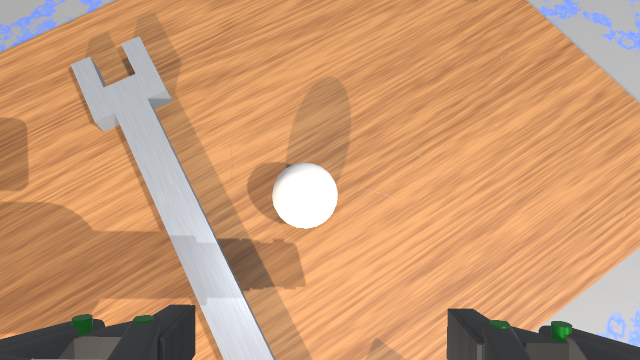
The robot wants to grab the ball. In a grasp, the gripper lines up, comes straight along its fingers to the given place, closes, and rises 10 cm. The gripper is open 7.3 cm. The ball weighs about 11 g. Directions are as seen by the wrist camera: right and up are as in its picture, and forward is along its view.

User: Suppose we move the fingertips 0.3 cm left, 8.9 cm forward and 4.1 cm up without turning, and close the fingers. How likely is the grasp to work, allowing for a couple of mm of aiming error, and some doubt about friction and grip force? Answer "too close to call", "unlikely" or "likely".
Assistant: likely

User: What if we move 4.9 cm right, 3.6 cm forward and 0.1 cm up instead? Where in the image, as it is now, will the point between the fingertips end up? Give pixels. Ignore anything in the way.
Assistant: (452, 296)

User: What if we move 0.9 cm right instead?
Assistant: (351, 331)

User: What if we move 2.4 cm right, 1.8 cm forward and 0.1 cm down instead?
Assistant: (392, 316)

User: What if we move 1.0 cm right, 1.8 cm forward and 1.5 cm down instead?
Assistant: (350, 356)
